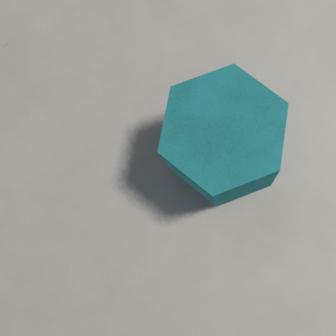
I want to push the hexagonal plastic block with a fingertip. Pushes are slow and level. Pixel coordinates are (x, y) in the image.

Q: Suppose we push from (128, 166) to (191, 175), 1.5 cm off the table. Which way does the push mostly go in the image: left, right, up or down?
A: right

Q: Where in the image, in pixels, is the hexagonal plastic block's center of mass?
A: (225, 140)

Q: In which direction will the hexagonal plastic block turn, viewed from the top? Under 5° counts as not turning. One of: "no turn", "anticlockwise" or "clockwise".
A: anticlockwise
